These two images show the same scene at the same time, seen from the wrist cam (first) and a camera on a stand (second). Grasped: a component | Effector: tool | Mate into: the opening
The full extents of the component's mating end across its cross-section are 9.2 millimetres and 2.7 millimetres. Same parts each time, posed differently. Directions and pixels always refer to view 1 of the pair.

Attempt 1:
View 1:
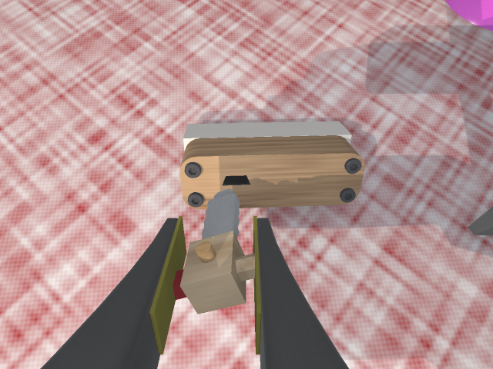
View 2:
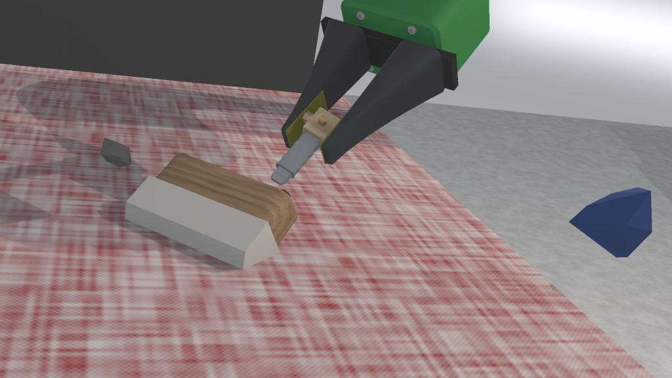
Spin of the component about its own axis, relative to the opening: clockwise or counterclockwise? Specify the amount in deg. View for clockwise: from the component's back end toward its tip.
counterclockwise, 19 degrees
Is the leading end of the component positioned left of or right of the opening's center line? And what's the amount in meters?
left, 0.005 m
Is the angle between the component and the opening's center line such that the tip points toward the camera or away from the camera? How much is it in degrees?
0 degrees
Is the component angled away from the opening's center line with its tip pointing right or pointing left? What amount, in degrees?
right, 3 degrees

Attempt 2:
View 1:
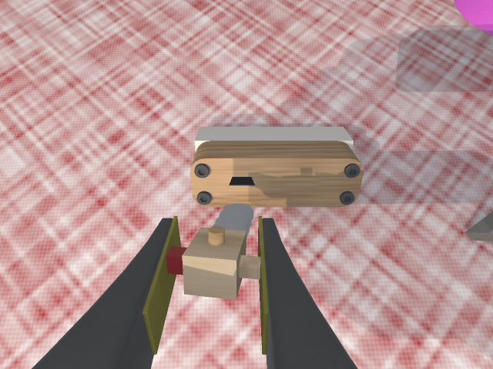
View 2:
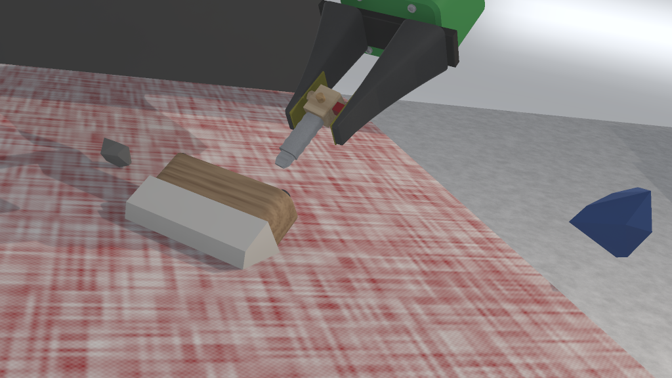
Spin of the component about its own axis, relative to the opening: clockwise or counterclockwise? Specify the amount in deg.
0 degrees
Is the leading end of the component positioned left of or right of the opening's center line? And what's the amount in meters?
0.000 m
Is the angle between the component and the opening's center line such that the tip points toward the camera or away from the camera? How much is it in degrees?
away, 12 degrees
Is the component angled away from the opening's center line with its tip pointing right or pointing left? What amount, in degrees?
right, 9 degrees

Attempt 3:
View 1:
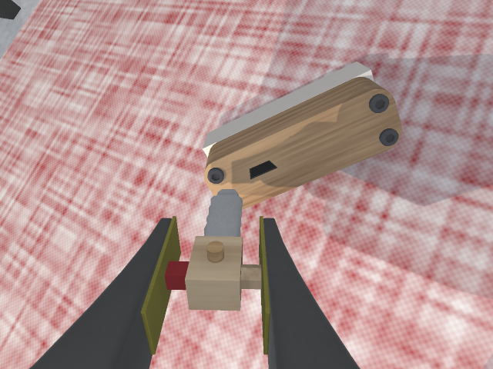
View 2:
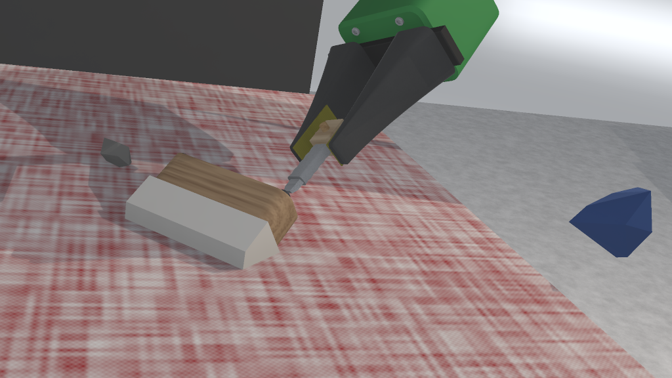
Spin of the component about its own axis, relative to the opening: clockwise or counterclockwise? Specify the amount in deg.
clockwise, 26 degrees
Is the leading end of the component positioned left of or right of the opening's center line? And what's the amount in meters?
left, 0.013 m
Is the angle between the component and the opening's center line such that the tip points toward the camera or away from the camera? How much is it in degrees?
toward, 1 degree
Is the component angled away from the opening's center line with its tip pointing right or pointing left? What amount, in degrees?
right, 2 degrees

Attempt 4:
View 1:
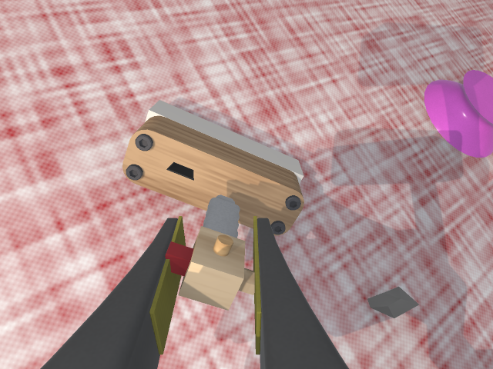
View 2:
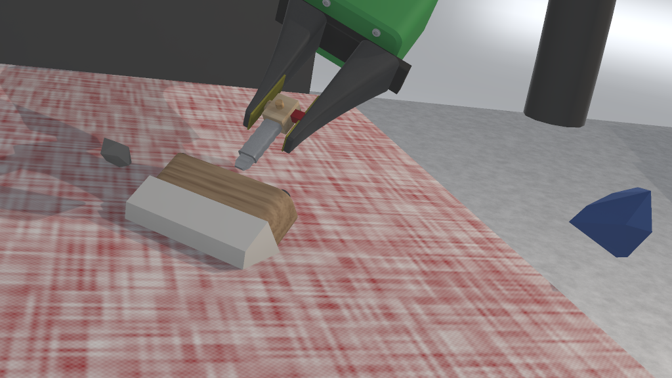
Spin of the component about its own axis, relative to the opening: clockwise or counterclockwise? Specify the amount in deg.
counterclockwise, 3 degrees
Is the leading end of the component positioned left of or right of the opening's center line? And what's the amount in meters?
right, 0.019 m
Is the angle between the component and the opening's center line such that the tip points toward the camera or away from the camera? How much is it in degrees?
away, 3 degrees
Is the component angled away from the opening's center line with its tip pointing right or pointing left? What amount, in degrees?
right, 2 degrees

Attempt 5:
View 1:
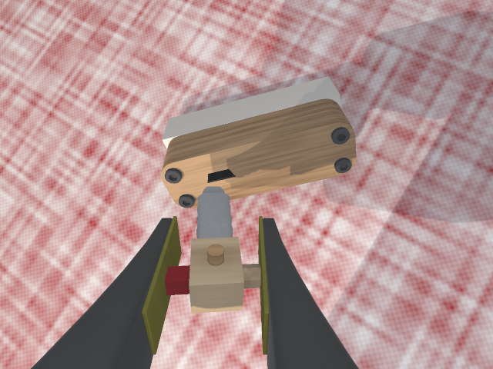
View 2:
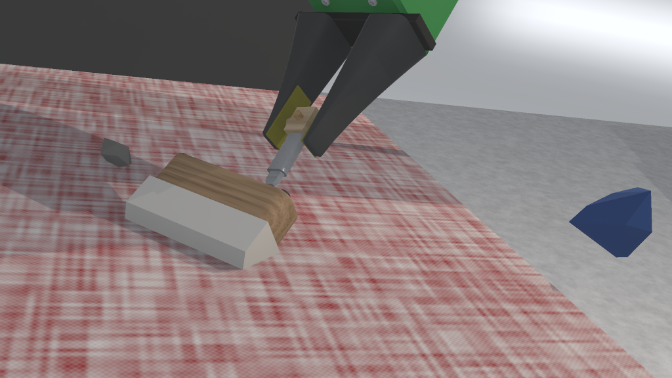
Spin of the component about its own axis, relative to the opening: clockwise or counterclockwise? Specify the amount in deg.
clockwise, 17 degrees
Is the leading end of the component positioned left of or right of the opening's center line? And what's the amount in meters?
left, 0.002 m
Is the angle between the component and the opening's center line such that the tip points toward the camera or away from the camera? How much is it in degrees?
away, 6 degrees
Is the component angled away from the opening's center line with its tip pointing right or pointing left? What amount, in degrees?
left, 3 degrees

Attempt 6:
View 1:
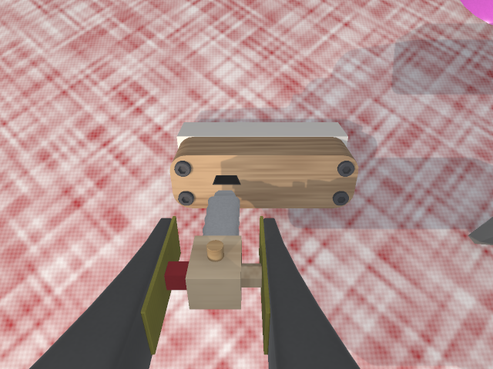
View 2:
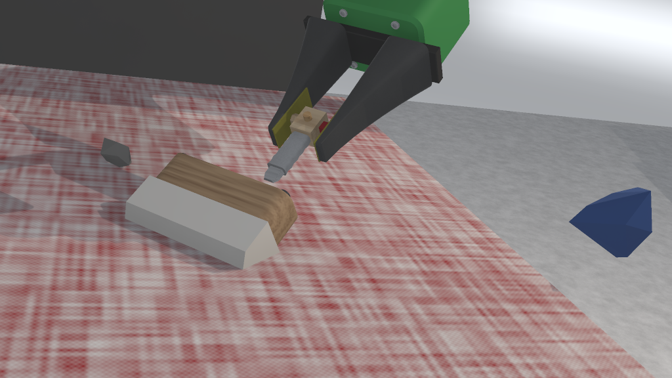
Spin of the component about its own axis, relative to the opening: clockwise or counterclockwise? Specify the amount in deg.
0 degrees
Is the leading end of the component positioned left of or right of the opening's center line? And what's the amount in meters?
0.000 m
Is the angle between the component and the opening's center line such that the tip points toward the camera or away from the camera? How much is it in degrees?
0 degrees
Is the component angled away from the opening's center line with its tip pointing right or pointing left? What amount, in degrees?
0 degrees
